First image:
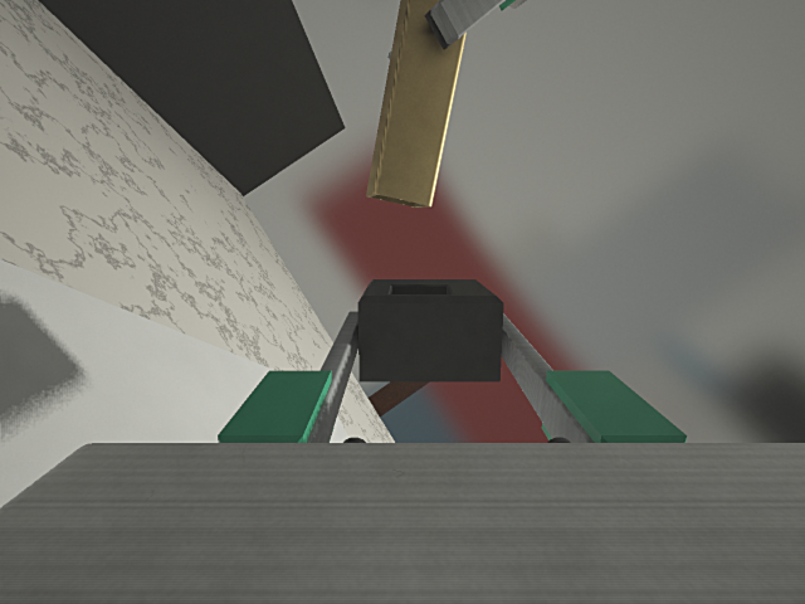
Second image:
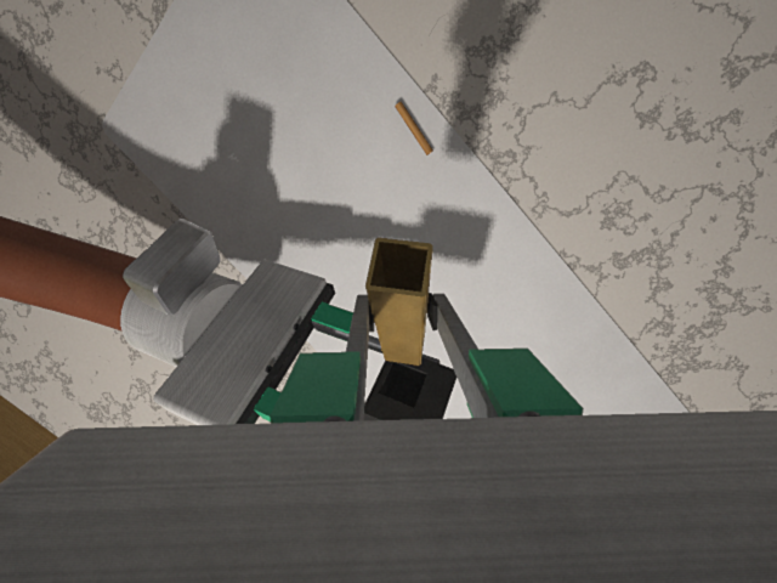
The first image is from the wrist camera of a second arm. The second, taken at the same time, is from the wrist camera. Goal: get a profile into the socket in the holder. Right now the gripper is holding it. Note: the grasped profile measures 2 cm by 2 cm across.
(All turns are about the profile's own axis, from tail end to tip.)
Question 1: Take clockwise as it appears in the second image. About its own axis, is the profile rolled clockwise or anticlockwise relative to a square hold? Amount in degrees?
clockwise, 11.1°

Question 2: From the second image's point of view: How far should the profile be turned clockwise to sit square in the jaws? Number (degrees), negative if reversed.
-11.1

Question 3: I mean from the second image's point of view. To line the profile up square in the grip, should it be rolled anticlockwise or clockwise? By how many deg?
anticlockwise, 11.1°
